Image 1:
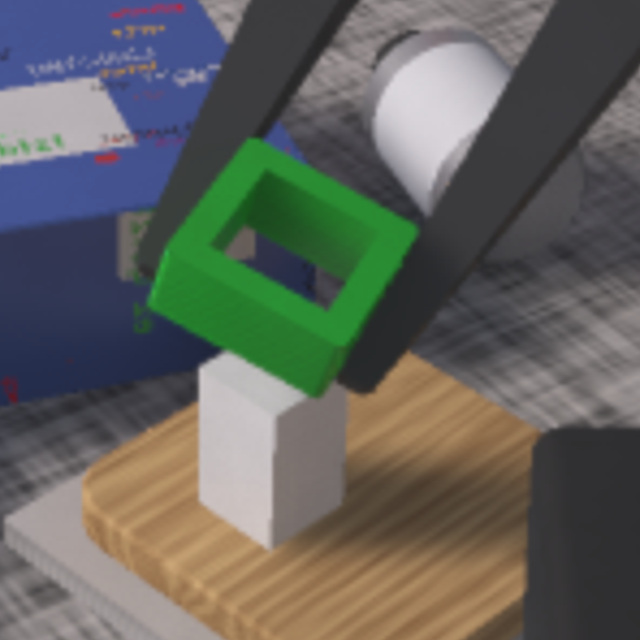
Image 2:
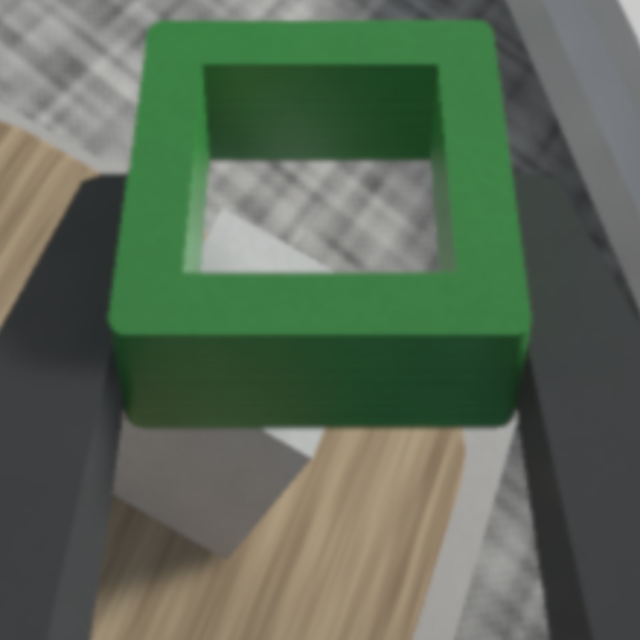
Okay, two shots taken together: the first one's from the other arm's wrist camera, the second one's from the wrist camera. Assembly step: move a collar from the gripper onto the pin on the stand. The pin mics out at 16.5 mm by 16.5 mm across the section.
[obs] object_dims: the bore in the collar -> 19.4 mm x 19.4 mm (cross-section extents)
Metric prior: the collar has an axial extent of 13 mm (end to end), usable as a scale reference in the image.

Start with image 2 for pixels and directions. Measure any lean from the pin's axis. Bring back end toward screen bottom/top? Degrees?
Toward screen bottom, 6°

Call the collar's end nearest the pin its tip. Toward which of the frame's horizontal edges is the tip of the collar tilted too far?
Toward the bottom edge

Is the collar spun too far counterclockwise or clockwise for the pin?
Counterclockwise

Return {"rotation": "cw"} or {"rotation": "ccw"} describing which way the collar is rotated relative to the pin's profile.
{"rotation": "ccw"}

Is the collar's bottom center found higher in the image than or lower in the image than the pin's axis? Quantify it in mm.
lower, 0.2 mm

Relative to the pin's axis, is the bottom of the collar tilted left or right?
right

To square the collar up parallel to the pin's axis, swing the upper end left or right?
right

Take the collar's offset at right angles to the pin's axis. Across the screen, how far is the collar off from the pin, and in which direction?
0.7 mm to the right

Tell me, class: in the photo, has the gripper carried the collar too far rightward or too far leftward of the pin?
It has carried it too far rightward.
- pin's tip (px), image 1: [274, 369]
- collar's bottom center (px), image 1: [273, 294]
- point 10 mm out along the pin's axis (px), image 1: [276, 316]
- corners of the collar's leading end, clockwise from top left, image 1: [230, 191], [394, 282], [318, 403], [144, 306]
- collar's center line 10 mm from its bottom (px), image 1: [291, 250]
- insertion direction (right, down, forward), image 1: [-0.06, 0.77, 0.64]
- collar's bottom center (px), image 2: [319, 257]
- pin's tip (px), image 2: [264, 326]
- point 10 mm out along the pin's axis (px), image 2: [298, 275]
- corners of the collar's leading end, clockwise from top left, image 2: [159, 117], [480, 117], [517, 430], [122, 430]
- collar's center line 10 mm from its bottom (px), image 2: [319, 182]
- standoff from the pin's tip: 13.8 mm
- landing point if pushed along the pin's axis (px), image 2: [272, 329]
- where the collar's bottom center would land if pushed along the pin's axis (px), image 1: [270, 367]
